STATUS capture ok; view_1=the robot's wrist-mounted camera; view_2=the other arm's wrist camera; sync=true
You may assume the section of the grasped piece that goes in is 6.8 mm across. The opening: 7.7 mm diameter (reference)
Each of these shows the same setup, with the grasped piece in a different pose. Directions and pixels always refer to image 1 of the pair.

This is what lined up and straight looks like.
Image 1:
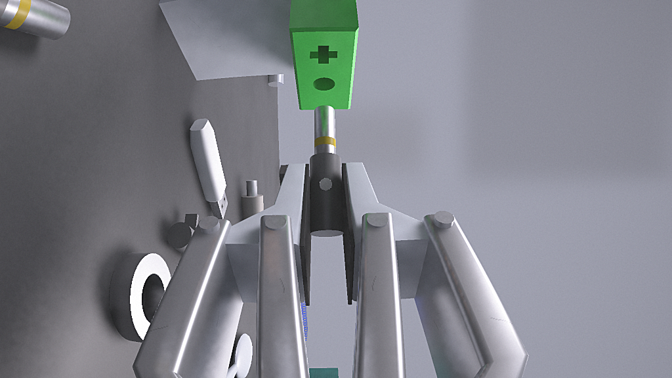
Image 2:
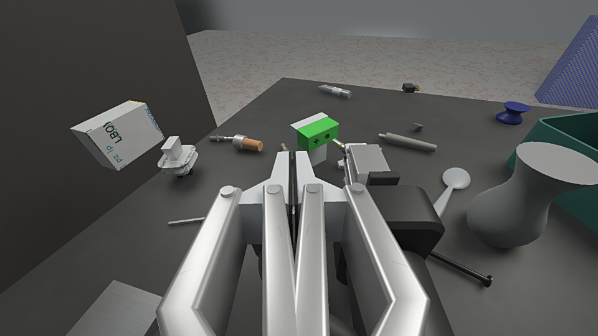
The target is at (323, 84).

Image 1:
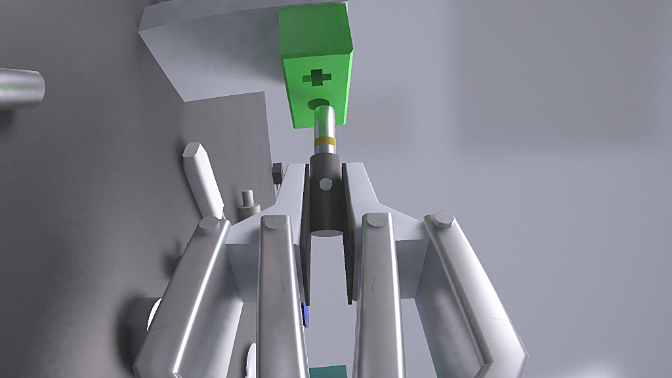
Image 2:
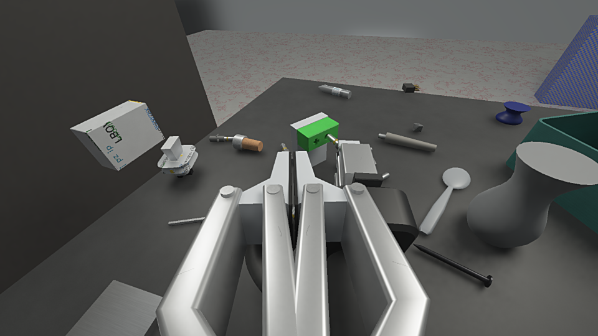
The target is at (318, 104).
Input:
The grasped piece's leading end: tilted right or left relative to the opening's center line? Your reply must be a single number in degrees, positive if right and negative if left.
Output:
4
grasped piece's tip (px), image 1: (324, 110)
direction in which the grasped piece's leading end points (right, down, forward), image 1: [-0.03, -0.94, 0.33]

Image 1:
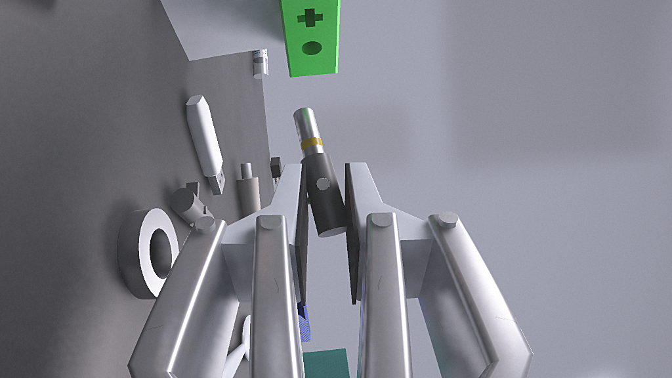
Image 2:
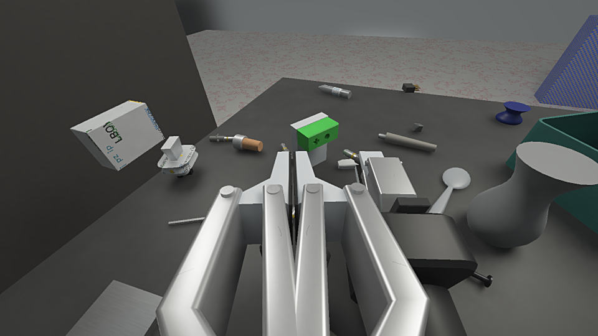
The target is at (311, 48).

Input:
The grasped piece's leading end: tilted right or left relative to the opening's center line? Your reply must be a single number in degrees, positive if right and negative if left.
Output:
-8
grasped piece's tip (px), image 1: (303, 113)
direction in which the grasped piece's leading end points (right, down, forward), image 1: [-0.25, -0.91, 0.32]

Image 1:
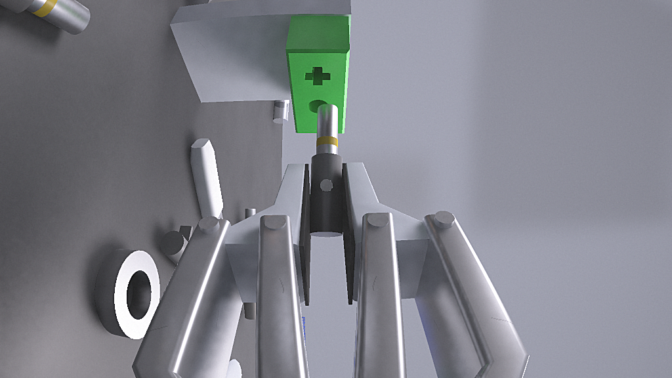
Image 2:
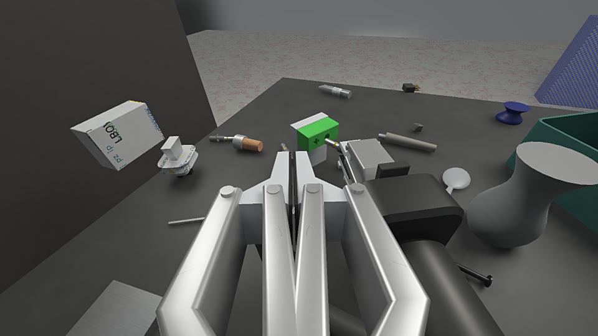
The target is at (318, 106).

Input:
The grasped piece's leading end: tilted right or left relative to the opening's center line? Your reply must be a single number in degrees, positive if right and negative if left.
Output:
-1
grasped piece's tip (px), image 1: (327, 108)
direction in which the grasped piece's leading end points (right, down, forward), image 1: [0.00, -0.96, 0.29]
